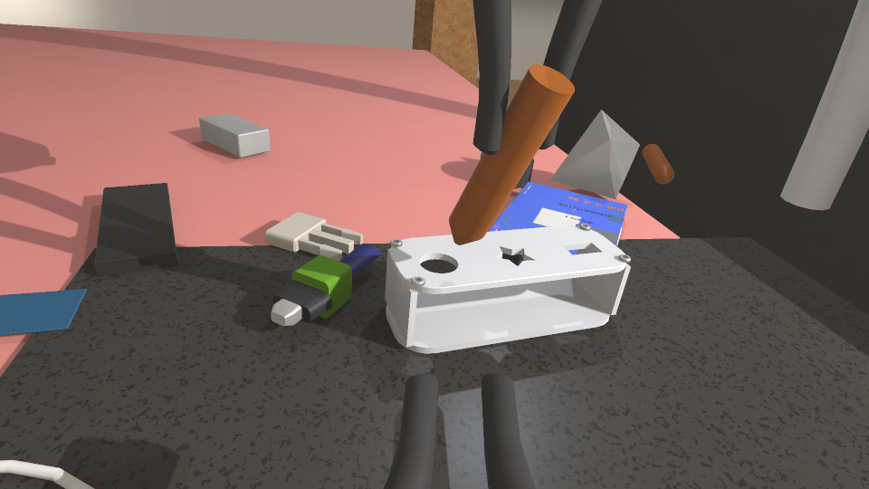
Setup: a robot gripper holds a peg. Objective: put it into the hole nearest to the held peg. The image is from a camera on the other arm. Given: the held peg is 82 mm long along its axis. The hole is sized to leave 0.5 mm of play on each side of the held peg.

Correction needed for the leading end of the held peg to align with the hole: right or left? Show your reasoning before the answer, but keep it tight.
Tip at [458, 241], hole at [438, 262]
Gap along the axis ≈ 14.4 mm
Pushed straight in, it lands at [454, 269]
Its miss has a component of 16.4 px right
Scale that way ≈ 2.21 px/mm
Offset = 16.4 / 2.21 = 7.4 mm
So: Left
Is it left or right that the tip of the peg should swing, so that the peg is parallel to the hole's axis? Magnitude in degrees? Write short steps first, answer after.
Tip at [458, 241]
50 mm back along its center line: [509, 152]
If it were straight, that would be at [472, 128]
The difference has a component of 37.8 px right
At about 2.63 px/mm, that's 37.8 / 2.63 = 14.4 mm
Its top leans asin(14.4 / 50) = 17° that way, so its tip points left
So: Right, 17°
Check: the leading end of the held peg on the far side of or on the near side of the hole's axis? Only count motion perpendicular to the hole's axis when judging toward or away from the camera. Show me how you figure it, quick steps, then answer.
Tip at [458, 241], hole at [438, 262]
Gap along the axis ≈ 14.4 mm
Pushed straight in, it lands at [454, 269]
Its miss has a component of 4.8 px to the near side
Scale that way ≈ 1.12 px/mm
Offset = 4.8 / 1.12 = 4.3 mm
So: Near side
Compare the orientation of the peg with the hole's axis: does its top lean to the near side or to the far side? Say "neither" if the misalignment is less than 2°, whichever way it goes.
Near side
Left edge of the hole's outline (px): [419, 260]
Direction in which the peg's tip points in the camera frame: [-0.35, 0.65, 0.67]
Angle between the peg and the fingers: 23°
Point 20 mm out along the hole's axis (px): [443, 223]
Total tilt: 23°
